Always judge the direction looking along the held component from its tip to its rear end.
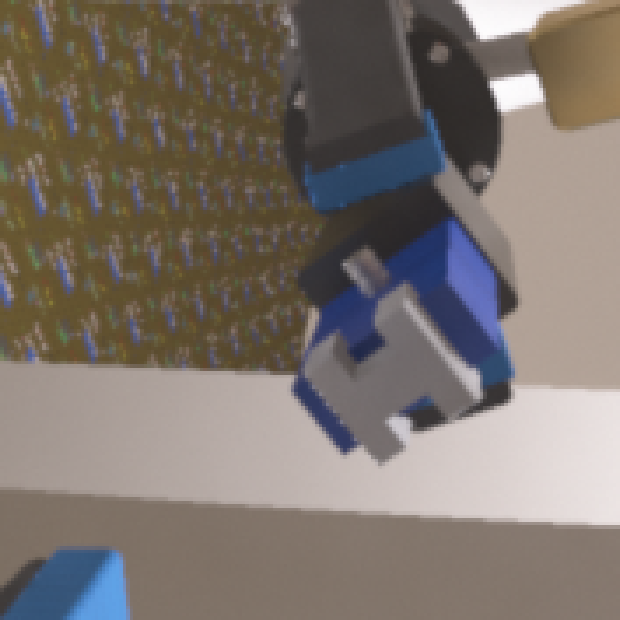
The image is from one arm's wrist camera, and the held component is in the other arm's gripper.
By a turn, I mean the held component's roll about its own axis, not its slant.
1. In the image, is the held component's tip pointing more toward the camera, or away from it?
Toward
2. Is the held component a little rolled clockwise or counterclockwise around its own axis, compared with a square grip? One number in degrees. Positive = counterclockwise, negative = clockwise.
18.3
